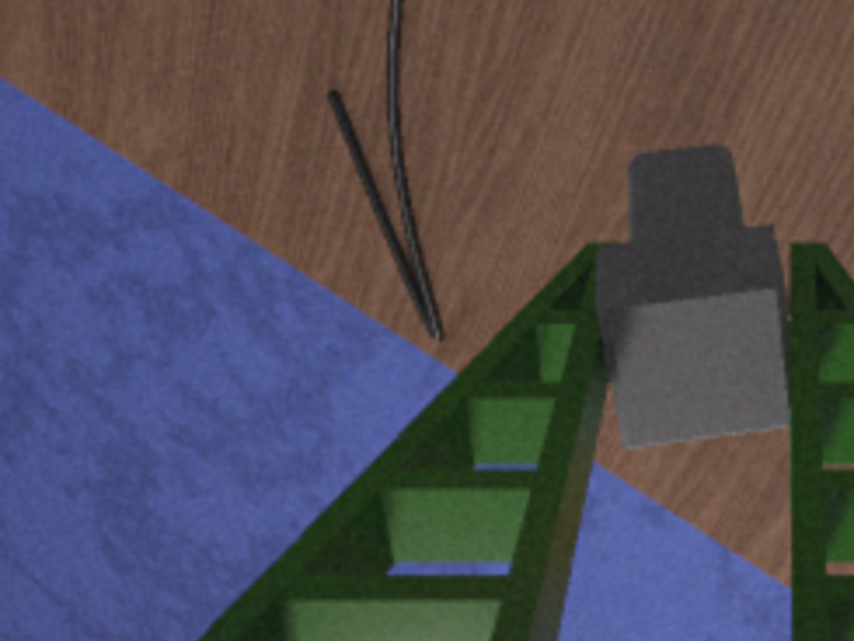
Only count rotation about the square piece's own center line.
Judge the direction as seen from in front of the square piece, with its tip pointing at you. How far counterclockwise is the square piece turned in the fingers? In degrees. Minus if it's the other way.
-5
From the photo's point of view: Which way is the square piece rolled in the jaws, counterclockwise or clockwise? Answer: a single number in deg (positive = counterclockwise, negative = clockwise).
5
